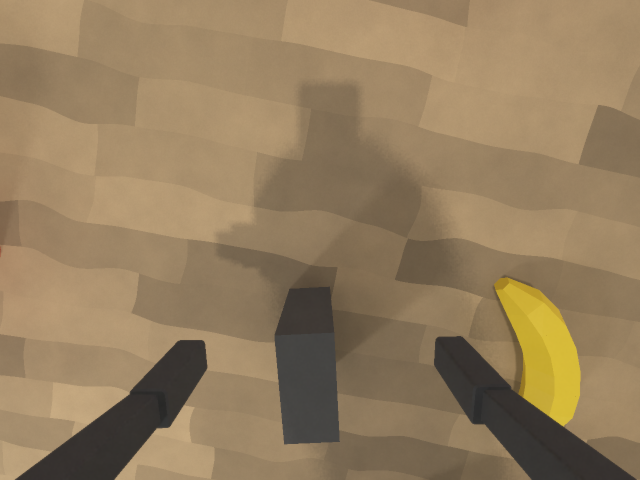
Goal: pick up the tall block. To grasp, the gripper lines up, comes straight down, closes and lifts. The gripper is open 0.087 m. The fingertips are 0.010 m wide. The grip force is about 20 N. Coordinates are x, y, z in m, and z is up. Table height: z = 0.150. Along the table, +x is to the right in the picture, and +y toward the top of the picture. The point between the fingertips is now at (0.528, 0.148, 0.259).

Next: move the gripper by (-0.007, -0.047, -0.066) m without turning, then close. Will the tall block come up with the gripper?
Yes.

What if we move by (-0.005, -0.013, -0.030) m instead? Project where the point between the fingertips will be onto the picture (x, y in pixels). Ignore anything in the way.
(311, 341)

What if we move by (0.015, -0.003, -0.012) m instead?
(355, 343)
